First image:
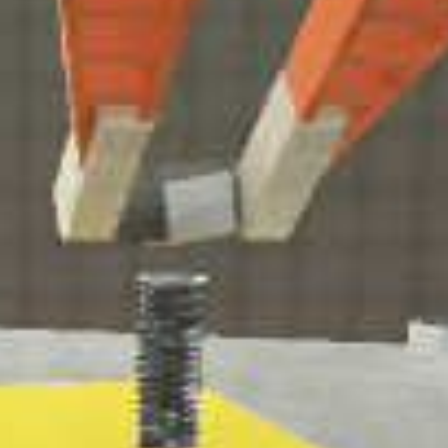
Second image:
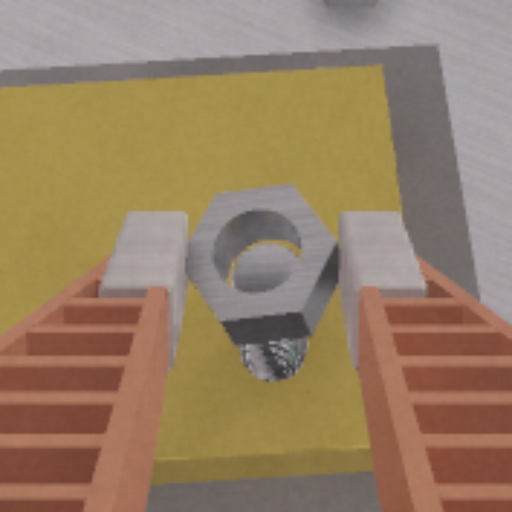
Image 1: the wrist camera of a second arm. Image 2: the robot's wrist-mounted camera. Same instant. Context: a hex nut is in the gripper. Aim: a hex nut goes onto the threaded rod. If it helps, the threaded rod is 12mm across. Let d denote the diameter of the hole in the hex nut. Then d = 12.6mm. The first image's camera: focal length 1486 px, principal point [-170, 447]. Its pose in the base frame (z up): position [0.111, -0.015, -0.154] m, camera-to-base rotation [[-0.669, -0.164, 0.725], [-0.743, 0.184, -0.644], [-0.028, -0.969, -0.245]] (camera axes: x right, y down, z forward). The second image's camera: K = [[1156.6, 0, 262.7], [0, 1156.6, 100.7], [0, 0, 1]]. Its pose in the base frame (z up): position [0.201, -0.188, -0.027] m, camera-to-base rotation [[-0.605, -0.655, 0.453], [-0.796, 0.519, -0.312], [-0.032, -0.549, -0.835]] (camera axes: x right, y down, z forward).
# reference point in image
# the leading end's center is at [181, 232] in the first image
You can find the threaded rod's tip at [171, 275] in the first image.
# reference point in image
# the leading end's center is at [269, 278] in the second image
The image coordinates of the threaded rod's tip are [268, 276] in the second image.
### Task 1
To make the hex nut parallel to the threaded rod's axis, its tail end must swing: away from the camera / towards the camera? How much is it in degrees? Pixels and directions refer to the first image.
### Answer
4 degrees away

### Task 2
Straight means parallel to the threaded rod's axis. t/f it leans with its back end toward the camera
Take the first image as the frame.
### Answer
true

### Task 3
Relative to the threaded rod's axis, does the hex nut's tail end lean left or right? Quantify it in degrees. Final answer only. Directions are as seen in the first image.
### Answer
8 degrees left

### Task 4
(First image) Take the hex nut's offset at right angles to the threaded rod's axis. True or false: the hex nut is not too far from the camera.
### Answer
True
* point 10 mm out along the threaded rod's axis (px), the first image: [173, 217]
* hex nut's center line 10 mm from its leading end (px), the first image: [175, 173]
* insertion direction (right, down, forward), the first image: [0.03, 0.97, 0.24]
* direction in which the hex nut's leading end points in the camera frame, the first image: [0.17, 0.94, 0.28]
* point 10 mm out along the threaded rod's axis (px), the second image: [266, 247]
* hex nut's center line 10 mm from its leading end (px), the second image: [257, 251]
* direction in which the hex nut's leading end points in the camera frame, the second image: [0.18, 0.51, 0.84]
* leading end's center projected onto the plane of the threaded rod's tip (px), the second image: [271, 300]
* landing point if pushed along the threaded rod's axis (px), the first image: [180, 278]
